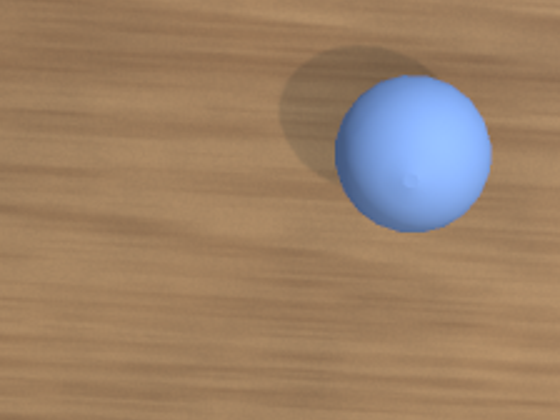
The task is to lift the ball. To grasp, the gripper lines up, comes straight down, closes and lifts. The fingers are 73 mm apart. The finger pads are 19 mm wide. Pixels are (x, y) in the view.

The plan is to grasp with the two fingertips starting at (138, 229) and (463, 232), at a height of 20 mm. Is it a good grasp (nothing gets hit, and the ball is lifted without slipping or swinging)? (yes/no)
no
